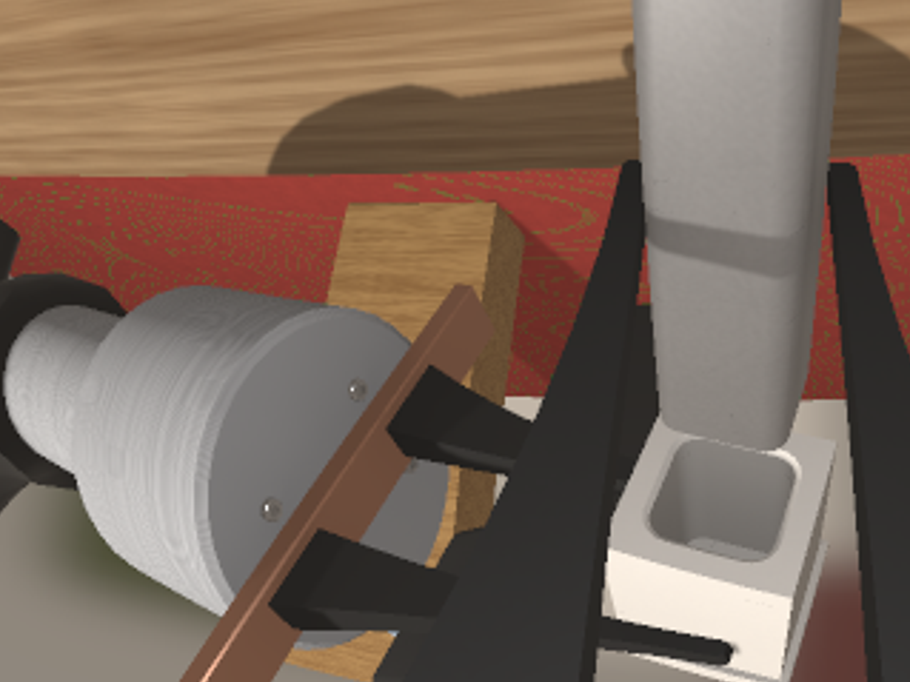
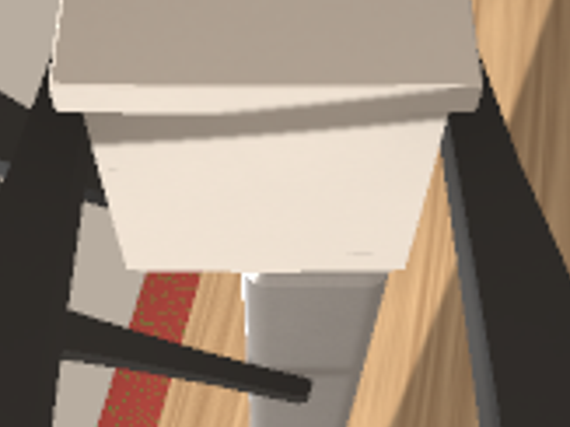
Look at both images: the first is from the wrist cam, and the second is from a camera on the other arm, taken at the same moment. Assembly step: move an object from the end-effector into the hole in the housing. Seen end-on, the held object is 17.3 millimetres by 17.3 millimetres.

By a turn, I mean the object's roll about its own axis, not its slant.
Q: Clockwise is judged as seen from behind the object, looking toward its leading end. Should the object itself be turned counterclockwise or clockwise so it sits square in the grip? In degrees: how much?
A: Counterclockwise, 14.8°
